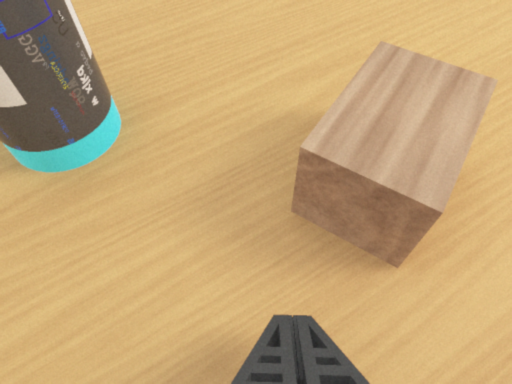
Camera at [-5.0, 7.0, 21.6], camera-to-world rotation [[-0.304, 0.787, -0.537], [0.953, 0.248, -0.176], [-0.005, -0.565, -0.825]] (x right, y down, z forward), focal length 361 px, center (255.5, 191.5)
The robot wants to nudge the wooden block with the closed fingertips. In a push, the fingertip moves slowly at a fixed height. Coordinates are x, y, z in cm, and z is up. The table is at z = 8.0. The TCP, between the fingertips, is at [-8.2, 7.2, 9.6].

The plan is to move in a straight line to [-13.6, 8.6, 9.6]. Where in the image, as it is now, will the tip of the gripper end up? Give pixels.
[361, 201]

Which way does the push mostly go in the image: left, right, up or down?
up

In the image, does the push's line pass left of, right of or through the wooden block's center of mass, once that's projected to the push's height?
Through it

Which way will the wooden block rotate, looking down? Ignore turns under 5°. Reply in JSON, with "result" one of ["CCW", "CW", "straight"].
{"result": "straight"}

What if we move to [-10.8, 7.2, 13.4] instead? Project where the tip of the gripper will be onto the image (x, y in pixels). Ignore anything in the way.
[326, 197]
